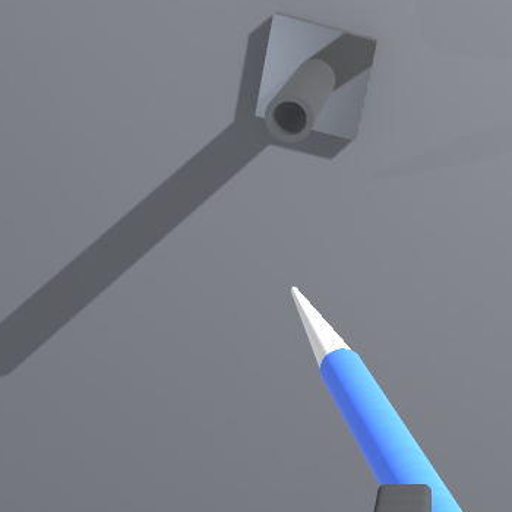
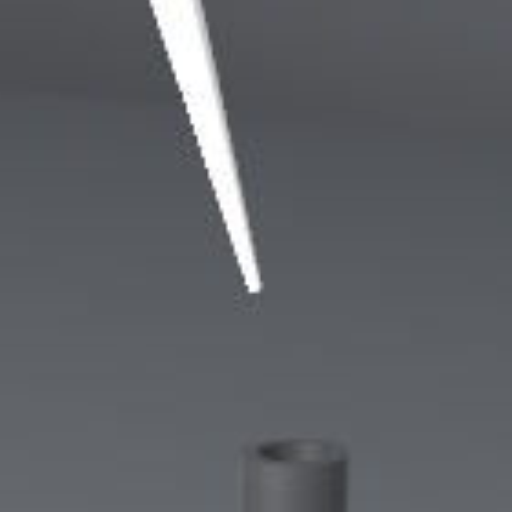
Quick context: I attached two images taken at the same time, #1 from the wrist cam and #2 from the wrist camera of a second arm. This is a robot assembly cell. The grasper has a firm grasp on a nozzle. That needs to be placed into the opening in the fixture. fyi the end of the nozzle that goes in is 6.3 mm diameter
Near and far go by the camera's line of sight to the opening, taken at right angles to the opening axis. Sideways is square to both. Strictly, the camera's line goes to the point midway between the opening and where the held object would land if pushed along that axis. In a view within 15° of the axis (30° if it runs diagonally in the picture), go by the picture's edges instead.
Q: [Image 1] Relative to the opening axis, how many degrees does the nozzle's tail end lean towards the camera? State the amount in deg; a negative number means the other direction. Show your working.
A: Tip at (293, 290)
50 mm back along its center line: (346, 376)
If it were straight, that would be at (257, 394)
The difference has a component of 45.8 px nearer to the camera
At about 5.79 px/mm, that's 45.8 / 5.79 = 7.9 mm
Its tail end leans asin(7.9 / 50) = 9° that way, so its tip points further from the camera
So: +9

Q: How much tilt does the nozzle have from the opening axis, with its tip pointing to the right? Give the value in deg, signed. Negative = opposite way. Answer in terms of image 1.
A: -13

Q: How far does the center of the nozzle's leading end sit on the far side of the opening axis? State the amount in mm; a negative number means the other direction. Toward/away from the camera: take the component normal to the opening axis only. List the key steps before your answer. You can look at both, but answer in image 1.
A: Image 1: tip at (293, 290), opening at (289, 118)
Image 2: tip at (255, 289), opening at (295, 451)
Let g be the gap along the axis, d the offset away from image 1's camera, and s the offset to the right in image 1
s ≈ 14.5 mm
In image 1 it looks 28.0 mm out along the axis: 0.22 g + 0.96 d - 0.15 s = 28.0
In image 2 it looks 16.1 mm out along the axis: 0.97 g + 0.25 d + 0.08 s = 16.1
Solving: g = 7.8 mm, d = 29.7 mm
So: +29.7
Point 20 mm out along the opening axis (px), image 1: (276, 138)
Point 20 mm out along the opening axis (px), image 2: (299, 228)
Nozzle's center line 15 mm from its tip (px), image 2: (216, 146)
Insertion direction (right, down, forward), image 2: [-0.04, 0.99, 0.15]
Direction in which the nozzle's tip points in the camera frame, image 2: [0.21, 0.94, 0.26]
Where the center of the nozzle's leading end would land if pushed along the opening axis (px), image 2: (254, 366)
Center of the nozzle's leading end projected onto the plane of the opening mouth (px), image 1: (298, 277)
